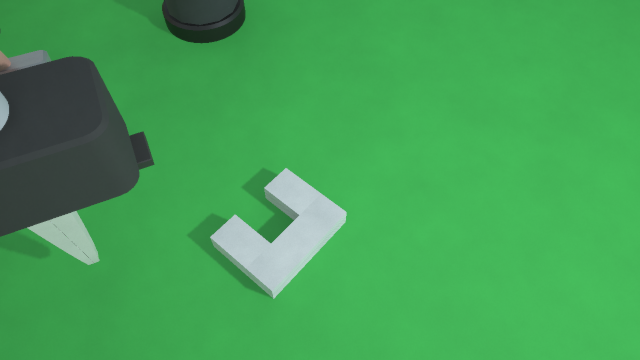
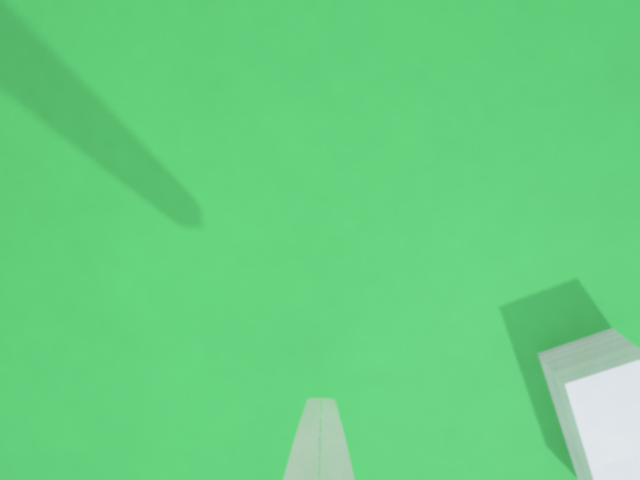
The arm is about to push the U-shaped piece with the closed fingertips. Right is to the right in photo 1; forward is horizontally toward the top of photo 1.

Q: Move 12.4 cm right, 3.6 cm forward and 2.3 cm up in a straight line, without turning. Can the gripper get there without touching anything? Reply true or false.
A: true
